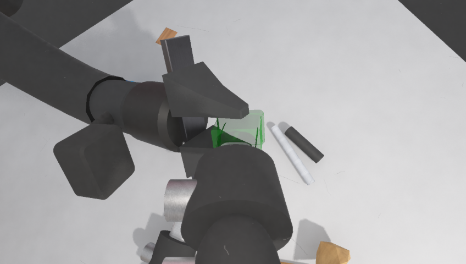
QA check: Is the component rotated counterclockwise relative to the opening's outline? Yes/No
No
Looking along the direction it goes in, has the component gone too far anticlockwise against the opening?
No
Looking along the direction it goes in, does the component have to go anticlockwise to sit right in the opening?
Yes
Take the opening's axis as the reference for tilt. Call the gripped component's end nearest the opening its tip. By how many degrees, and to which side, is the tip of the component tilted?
8° to the left
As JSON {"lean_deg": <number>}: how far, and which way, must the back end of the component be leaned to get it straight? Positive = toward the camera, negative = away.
{"lean_deg": -5}
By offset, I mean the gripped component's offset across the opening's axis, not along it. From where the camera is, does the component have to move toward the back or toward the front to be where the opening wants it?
front
